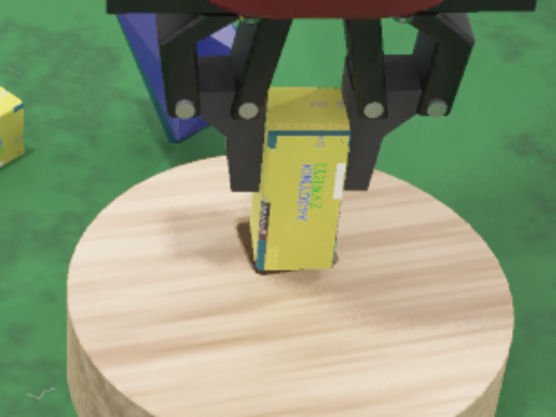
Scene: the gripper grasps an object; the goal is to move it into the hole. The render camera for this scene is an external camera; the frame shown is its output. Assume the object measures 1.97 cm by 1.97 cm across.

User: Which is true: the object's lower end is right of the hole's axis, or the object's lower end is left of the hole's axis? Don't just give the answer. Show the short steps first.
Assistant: Tip at [290, 244], hole at [285, 241]
Gap along the axis ≈ 2.1 mm
Pushed straight in, it lands at [290, 250]
Its miss has a component of 6.1 px right
Scale that way ≈ 3.89 px/mm
Offset = 6.1 / 3.89 = 1.6 mm
So: right

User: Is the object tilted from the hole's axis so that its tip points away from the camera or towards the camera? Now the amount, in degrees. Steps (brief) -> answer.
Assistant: If it were straight, the object would be seen about 49° from end-on
It's seen about 49° from end-on
Its rear end leans 49 - 49 = 0°
So: 0 degrees

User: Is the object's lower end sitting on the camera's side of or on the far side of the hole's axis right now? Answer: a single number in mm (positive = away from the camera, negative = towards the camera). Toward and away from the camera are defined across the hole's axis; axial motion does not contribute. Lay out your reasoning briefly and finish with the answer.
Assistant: Tip at [290, 244], hole at [285, 241]
Gap along the axis ≈ 2.1 mm
Pushed straight in, it lands at [290, 250]
Its miss has a component of 8.5 px towards the camera
Scale that way ≈ 2.53 px/mm
Offset = 8.5 / 2.53 = 3.4 mm
So: -3.4

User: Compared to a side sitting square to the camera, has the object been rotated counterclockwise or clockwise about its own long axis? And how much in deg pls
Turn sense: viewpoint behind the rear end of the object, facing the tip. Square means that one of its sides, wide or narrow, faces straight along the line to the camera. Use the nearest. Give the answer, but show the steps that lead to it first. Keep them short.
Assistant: Across its tip, its midline runs from [252, 244] to [329, 244]
Square to the camera, that would run from [252, 240] to [329, 248]
So it's rolled about 10° counterclockwise
So: counterclockwise, 10 degrees

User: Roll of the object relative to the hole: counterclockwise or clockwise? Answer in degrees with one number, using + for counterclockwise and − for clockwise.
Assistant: -12
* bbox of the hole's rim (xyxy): [234, 209, 337, 273]
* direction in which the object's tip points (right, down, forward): [0.00, 0.75, 0.67]
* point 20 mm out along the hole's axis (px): [291, 181]
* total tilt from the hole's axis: 0 degrees
